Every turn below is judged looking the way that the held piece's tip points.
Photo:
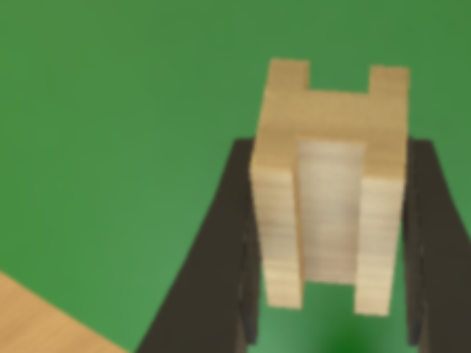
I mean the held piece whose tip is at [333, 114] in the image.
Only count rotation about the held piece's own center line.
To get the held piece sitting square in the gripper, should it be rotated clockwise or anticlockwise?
Clockwise
